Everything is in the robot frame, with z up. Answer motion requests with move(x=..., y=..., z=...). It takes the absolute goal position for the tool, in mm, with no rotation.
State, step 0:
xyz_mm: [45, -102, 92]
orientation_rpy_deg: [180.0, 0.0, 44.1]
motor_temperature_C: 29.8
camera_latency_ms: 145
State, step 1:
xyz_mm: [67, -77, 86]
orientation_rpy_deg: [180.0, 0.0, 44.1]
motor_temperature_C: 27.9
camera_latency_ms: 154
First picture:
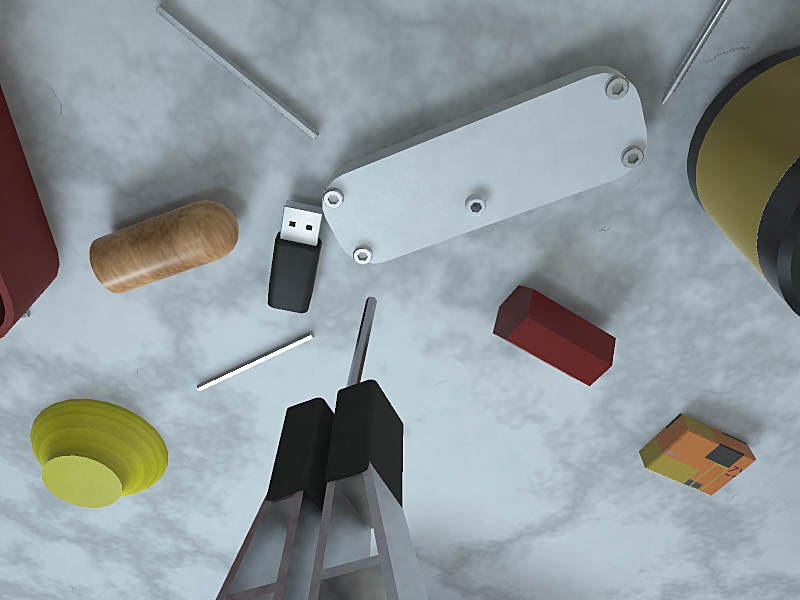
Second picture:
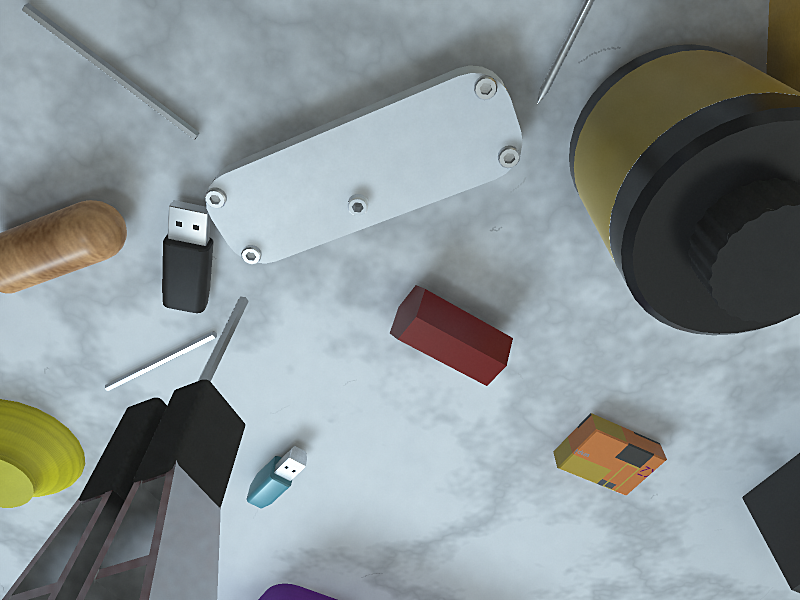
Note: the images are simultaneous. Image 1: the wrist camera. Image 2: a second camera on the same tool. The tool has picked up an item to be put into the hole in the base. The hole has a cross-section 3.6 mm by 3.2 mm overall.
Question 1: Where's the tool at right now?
[67, -77, 86]

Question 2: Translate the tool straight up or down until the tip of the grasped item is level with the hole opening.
move(x=67, y=-77, z=58)
